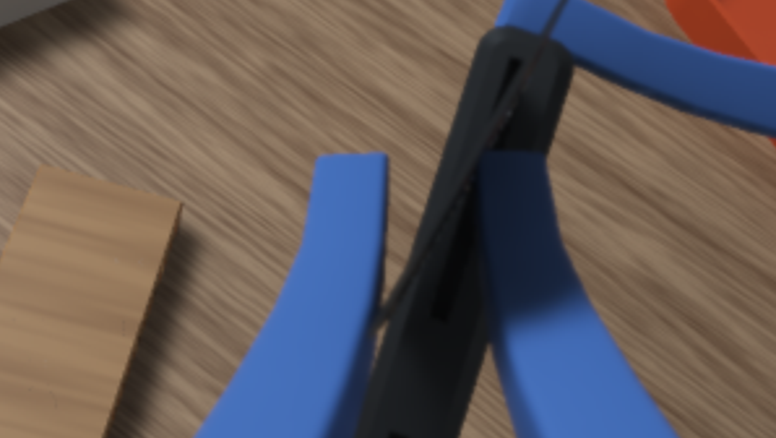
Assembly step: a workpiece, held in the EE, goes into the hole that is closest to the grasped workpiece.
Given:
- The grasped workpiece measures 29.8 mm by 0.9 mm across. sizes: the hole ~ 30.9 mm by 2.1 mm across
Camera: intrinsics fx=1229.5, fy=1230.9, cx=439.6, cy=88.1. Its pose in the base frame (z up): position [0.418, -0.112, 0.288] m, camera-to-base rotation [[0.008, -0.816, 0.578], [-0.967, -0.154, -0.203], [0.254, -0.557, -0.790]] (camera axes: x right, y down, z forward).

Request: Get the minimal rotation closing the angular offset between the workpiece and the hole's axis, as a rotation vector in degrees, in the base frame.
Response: [-2, -2, -1]
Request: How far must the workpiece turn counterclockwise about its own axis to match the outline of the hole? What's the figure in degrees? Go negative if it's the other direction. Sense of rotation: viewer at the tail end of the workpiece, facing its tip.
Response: 12
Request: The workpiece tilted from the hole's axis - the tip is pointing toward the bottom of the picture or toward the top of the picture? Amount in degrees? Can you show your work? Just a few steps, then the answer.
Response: Tip at (456,198)
30 mm back along its center line: (463,179)
If it were straight, that would be at (447,192)
The difference has a component of 12.7 px toward the top of the picture
At about 11.2 px/mm, that's 12.7 / 11.2 = 1.1 mm
Its tail end leans asin(1.1 / 30) = 2° that way, so its tip points toward the bottom of the picture
=> down, 2°
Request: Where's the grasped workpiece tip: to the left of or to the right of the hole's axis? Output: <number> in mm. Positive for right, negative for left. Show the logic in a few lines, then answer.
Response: Tip at (456,198), hole at (479,189)
Gap along the axis ≈ 1.0 mm
Pushed straight in, it lands at (457,198)
Its miss has a component of 22.0 px left
Scale that way ≈ 8.73 px/mm
Offset = 22.0 / 8.73 = 2.5 mm
=> -2.5
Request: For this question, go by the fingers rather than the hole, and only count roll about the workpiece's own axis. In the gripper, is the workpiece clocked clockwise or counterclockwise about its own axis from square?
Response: clockwise
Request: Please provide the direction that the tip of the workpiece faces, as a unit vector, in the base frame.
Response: [0.45, -0.22, -0.86]
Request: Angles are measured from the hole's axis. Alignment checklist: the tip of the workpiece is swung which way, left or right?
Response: left
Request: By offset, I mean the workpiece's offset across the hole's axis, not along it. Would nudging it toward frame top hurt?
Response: No
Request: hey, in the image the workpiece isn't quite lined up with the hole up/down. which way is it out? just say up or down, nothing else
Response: down
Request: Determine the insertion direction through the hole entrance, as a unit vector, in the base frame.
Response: [0.49, -0.26, -0.83]
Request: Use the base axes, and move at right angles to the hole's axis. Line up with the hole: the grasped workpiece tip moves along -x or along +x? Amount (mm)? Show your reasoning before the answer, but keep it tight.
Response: Move right ≈ 2.5 mm, along [-0.01, -0.96, 0.29]
Move toward the bottom of the picture ≈ -1.1 mm, along [-0.87, -0.13, -0.47]
x: 2.5 × -0.01 + -1.1 × -0.87 = 0.9 mm
=> +x, 0.9 mm
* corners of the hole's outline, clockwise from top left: (511,58), (528,64), (446,322), (428,316)
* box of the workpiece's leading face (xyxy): [389, 87, 523, 312]
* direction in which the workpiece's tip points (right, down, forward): [-0.01, 0.14, 0.99]
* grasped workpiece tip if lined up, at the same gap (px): (479,189)
